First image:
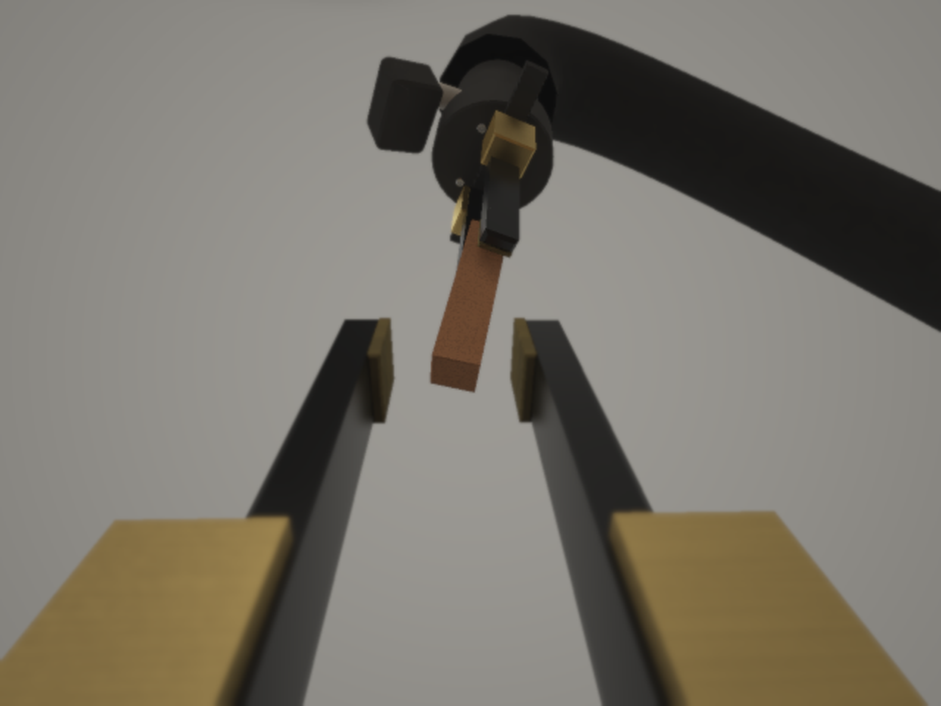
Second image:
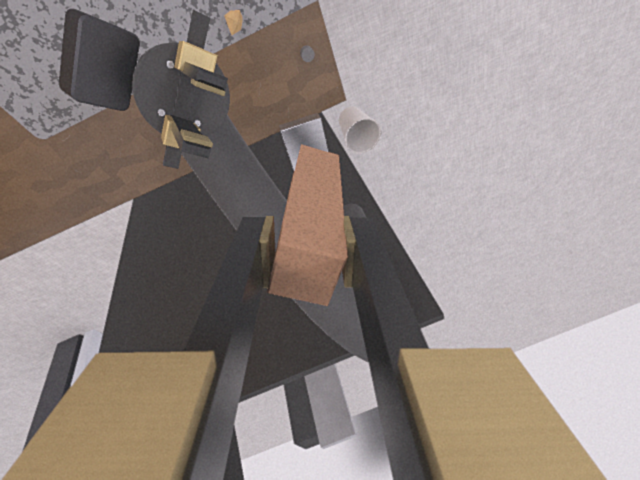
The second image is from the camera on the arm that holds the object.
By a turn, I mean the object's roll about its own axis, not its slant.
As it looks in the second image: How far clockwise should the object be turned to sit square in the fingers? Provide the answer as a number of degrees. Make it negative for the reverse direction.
-14.8
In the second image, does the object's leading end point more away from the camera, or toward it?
Away
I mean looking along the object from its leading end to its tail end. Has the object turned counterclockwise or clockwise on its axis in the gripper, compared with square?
Counterclockwise
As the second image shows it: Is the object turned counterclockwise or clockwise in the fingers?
Clockwise
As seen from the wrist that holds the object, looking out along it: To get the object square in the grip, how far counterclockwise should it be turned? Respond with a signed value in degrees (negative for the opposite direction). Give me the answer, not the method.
14.8
